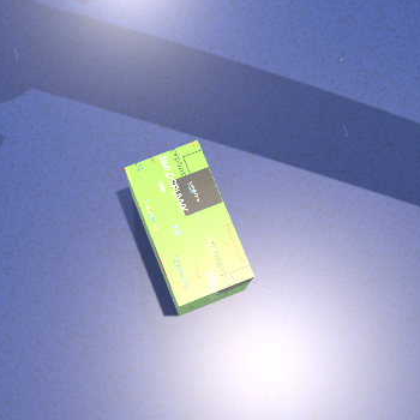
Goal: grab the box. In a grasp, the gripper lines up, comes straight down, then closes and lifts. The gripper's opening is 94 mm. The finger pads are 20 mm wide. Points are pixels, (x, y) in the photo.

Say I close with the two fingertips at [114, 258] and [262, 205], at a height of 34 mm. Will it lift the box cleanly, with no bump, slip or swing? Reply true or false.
true
